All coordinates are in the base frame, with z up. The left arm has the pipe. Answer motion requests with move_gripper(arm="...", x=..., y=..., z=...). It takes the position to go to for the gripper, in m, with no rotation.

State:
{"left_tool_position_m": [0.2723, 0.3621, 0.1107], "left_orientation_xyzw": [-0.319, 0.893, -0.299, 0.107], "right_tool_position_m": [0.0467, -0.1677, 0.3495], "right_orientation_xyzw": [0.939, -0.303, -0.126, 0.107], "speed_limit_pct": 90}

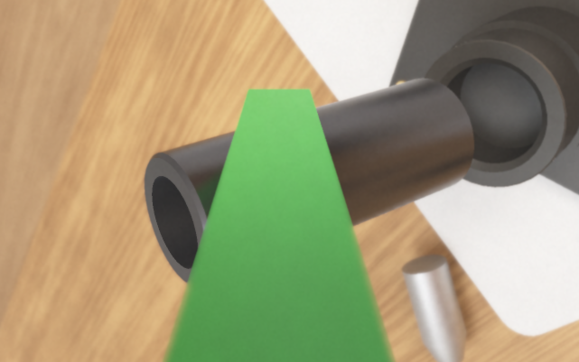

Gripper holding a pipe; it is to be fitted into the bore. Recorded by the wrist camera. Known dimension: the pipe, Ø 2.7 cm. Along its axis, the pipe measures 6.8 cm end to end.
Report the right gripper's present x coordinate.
0.0467 m
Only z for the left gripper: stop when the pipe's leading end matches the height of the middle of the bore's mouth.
move_gripper(arm="left", x=0.2723, y=0.3621, z=0.0867)
